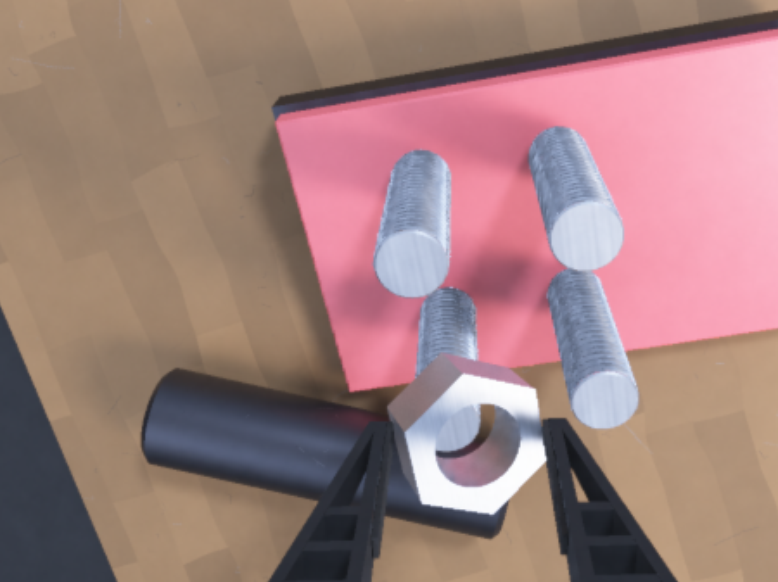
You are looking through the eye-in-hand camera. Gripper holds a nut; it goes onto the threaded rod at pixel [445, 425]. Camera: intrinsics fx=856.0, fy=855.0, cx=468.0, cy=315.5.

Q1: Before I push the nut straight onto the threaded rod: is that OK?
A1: Not yet. Swing the nut's rear end 18.3° to the left and 12.4° away from the viewer, pivoting on its leading end. Move the nut 2.0 mm to the left and 14.3 mm away from the viewer. Then push it straight on.
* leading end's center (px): (455, 419)
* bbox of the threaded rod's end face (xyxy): [414, 398, 477, 450]
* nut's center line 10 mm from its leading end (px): (472, 438)
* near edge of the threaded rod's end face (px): (446, 398)
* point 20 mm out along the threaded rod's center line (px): (444, 481)
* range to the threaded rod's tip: 19.6 cm
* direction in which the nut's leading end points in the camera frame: [-0.33, -0.25, 0.91]
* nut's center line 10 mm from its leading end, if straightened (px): (455, 449)
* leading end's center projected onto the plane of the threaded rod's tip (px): (455, 371)
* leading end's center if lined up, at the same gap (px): (444, 476)
